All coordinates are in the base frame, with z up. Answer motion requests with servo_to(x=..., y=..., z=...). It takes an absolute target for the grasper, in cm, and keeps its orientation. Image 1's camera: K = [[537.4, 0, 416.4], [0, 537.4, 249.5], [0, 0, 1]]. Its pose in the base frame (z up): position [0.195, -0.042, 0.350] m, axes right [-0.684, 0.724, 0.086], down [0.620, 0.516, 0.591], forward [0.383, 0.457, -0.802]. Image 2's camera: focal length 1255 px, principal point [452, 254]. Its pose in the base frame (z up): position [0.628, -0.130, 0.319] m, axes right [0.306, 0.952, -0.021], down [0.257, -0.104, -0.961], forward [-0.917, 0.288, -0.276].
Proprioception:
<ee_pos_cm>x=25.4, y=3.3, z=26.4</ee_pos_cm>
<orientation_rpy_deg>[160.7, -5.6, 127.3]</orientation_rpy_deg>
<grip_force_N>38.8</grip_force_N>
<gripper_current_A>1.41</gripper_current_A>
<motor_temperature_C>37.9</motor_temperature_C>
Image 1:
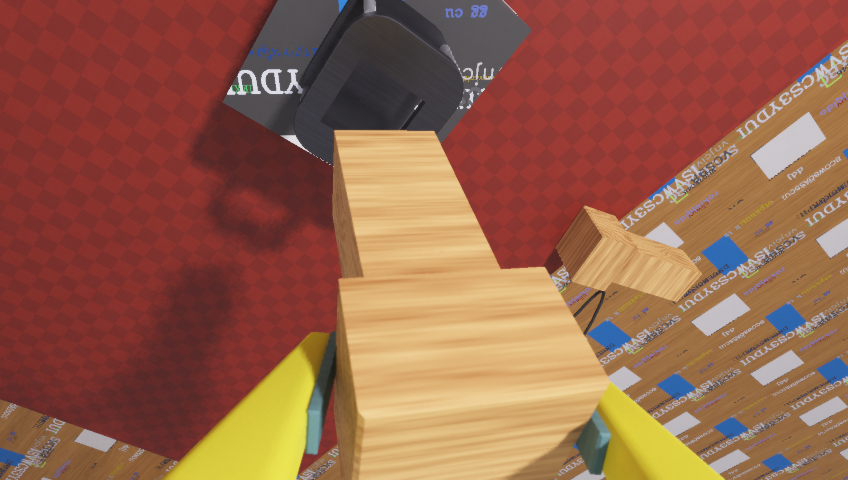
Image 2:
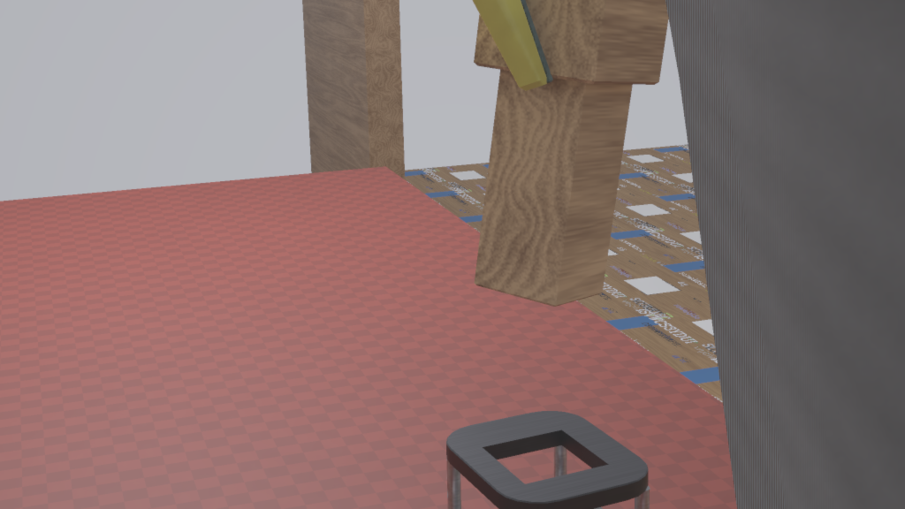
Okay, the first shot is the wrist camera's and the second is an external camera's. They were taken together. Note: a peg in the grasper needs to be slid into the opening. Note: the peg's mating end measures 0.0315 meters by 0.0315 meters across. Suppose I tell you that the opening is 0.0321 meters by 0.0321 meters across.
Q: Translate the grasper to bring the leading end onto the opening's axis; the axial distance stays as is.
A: servo_to(x=25.7, y=3.4, z=26.4)
